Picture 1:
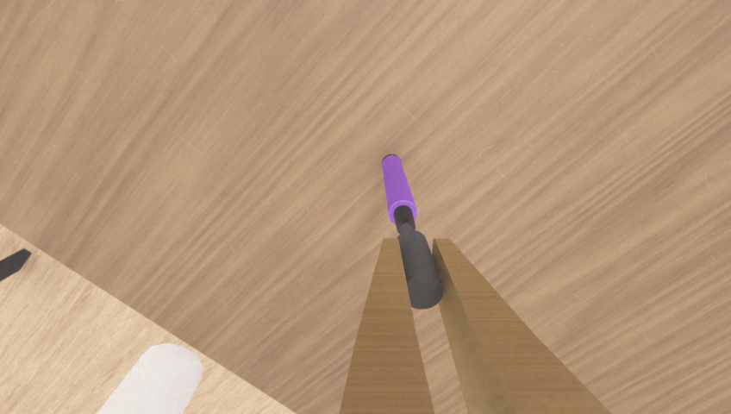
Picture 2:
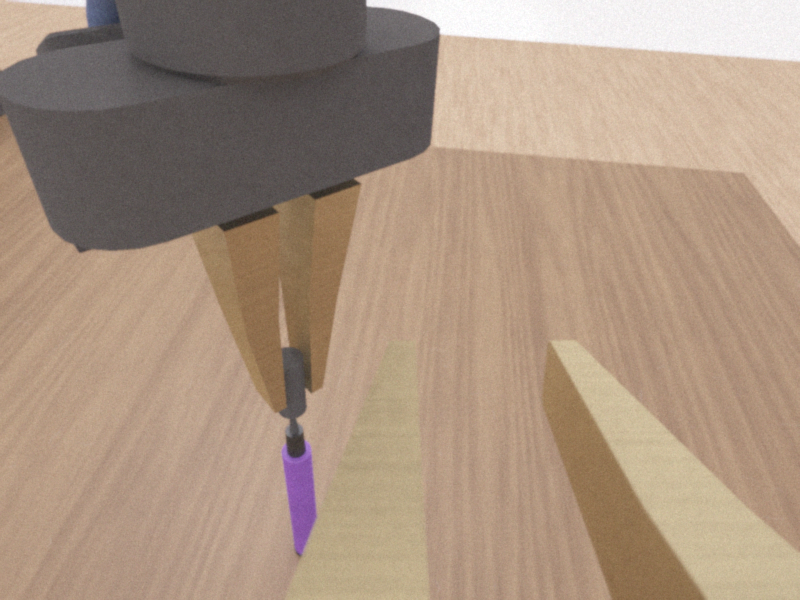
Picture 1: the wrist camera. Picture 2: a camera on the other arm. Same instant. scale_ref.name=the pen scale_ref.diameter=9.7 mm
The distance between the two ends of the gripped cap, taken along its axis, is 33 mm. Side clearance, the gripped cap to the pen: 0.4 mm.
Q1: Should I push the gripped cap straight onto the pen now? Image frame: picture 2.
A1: Yes. It's lined up and straight, so slide it straight on.
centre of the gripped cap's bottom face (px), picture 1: (410, 244)
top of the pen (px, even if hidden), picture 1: (408, 238)
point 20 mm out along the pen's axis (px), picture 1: (414, 262)
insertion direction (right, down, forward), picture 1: [0.00, -0.39, 0.92]
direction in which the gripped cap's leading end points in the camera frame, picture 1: [-0.01, -0.39, 0.92]
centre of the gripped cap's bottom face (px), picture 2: (292, 408)
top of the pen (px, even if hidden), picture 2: (292, 416)
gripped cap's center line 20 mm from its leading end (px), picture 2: (289, 378)
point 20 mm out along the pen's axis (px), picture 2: (289, 387)
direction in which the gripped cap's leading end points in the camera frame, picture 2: [-0.05, 0.77, 0.63]
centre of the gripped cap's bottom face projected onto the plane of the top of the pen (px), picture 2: (293, 415)
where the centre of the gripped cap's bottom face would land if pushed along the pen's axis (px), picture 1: (409, 238)
